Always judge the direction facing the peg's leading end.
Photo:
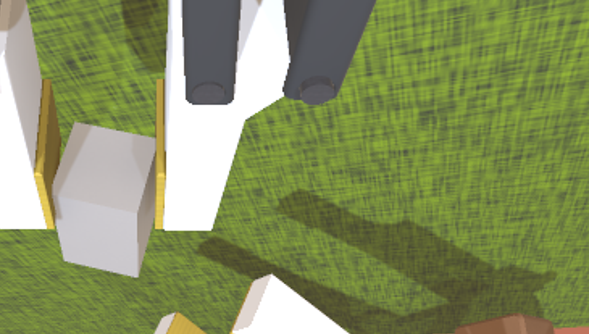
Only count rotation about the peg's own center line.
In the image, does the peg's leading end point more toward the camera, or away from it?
away
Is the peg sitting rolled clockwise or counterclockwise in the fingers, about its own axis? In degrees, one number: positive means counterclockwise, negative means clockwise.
13.6
